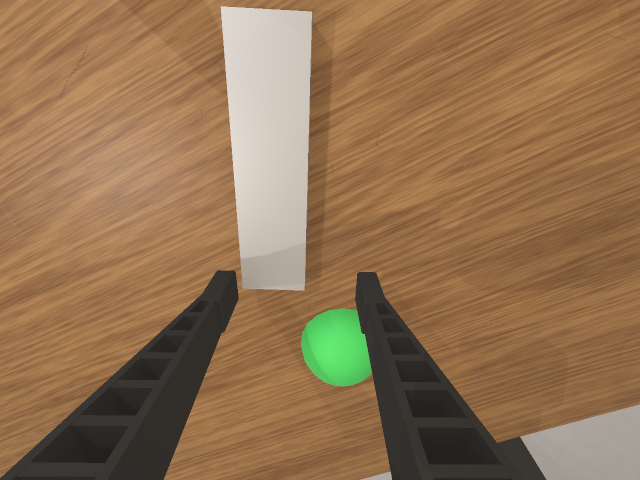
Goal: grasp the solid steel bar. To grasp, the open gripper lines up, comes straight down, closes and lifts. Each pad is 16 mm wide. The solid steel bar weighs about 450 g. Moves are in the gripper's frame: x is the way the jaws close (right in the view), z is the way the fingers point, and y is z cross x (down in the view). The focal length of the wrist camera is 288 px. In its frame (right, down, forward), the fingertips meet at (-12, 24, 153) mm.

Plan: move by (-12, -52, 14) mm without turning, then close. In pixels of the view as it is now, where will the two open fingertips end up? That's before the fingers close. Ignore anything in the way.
(210, 181) and (336, 183)

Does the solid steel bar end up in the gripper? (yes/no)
yes
